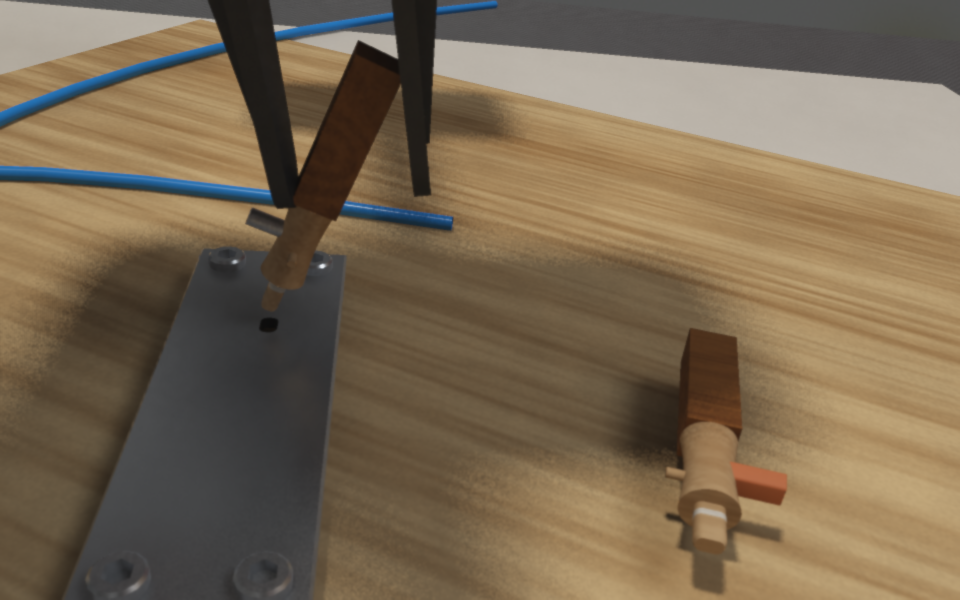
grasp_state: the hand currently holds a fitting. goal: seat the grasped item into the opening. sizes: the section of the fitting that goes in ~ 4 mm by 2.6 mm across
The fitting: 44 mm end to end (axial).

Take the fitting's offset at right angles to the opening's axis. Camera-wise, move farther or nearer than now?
Nearer
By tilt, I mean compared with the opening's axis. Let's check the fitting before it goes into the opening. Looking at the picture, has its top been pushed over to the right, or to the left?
Right
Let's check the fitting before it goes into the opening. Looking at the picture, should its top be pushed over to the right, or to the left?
Left
